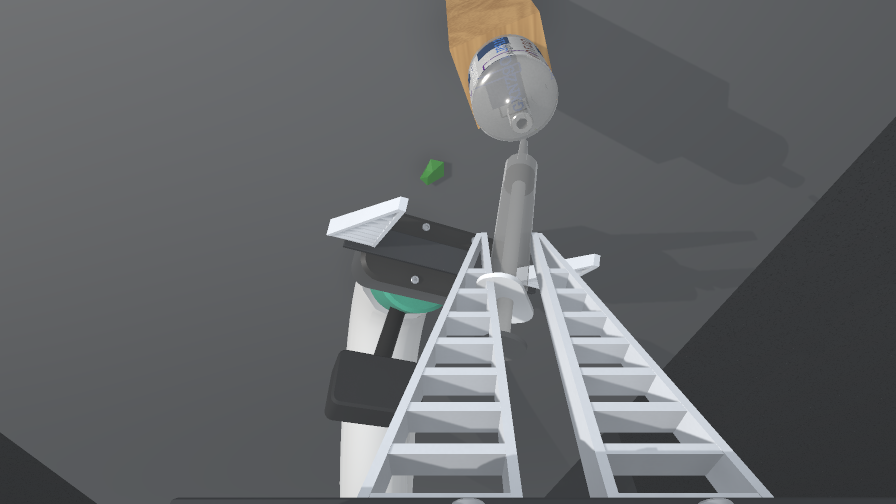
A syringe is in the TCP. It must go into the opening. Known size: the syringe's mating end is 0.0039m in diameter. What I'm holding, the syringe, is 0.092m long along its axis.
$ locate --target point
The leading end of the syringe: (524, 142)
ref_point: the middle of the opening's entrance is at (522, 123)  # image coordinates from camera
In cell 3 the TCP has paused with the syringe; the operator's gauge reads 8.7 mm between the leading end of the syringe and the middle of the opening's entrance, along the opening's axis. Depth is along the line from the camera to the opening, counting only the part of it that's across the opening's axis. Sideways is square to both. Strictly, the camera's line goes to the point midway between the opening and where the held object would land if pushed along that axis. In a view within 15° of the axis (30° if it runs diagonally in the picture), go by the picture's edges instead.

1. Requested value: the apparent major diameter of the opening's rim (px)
12 px
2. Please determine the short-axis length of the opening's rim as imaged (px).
10 px
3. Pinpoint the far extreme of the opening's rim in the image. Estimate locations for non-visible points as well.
(523, 128)
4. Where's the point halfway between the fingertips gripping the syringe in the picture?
(508, 239)
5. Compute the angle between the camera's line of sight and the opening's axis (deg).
28 deg
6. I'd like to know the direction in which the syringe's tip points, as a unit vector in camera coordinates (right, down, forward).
[0.19, -0.77, 0.61]
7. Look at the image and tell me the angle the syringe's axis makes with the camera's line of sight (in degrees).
36 deg
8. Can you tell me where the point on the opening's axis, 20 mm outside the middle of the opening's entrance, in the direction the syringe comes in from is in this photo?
(530, 147)
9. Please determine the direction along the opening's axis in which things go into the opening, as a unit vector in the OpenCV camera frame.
[-0.02, -0.68, 0.73]
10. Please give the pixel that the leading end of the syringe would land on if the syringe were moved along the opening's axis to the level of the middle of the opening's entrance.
(520, 132)
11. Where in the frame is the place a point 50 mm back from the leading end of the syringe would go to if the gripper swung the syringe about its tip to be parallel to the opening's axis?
(548, 218)
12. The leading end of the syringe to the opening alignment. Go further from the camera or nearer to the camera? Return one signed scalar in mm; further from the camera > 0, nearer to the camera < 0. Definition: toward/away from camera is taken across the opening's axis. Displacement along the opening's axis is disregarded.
-3.4
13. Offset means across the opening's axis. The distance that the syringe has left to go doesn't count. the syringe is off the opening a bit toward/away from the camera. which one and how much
away, 3.4 mm
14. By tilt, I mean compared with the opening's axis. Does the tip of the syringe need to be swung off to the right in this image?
No.
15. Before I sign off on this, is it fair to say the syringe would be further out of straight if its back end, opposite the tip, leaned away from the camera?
Yes
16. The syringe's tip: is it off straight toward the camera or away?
Toward, by 3°.
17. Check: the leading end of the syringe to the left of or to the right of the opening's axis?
left
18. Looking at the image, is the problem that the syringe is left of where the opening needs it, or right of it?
It's left of it.
